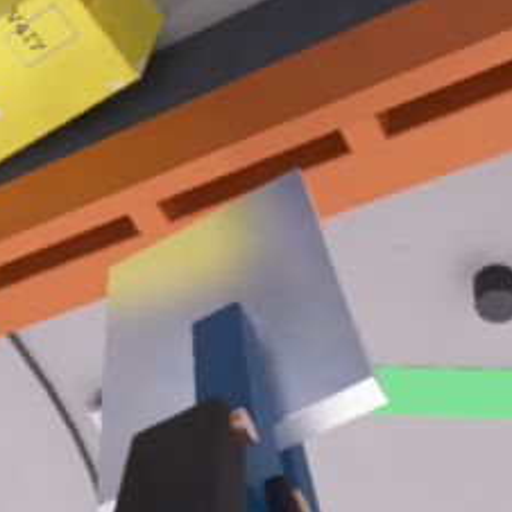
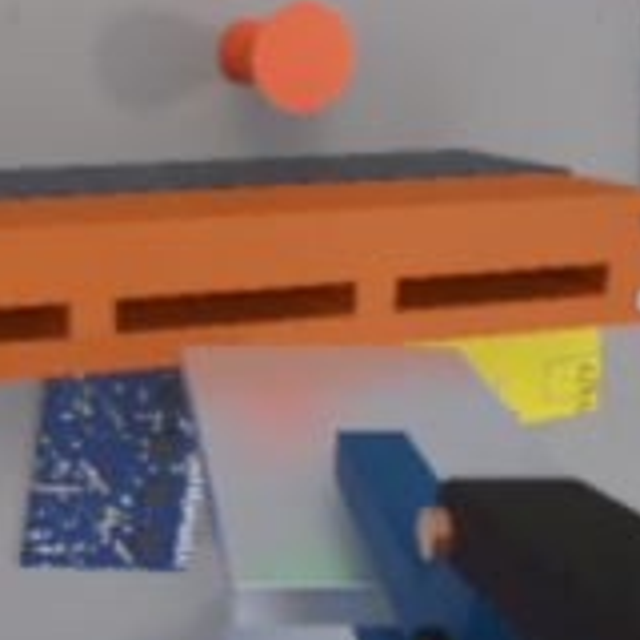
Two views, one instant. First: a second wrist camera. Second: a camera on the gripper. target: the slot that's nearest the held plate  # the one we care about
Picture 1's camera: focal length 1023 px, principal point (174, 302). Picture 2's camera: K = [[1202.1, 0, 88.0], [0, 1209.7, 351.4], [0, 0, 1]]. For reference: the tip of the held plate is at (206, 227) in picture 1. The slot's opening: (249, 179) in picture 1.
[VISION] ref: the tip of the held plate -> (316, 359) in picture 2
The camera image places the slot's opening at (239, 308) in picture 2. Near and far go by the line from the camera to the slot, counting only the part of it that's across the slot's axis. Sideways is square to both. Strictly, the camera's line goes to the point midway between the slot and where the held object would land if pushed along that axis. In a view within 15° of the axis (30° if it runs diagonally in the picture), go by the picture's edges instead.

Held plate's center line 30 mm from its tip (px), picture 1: (215, 293)
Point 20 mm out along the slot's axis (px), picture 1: (239, 228)
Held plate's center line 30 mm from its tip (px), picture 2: (351, 425)
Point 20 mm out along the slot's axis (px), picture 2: (282, 333)
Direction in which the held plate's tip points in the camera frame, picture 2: [0.00, -0.33, 0.94]
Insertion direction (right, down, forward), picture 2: [-0.27, -0.26, 0.93]
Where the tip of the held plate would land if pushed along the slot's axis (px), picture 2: (265, 328)
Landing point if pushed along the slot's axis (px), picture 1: (220, 173)

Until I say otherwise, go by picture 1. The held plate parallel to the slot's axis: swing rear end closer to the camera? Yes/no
No

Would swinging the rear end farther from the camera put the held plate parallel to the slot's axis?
Yes

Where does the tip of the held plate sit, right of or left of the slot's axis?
Left

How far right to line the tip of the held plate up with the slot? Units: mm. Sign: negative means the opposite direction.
7.2

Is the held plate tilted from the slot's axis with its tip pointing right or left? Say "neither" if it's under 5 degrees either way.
Left

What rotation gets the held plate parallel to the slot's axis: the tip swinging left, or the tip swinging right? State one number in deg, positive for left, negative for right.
-10
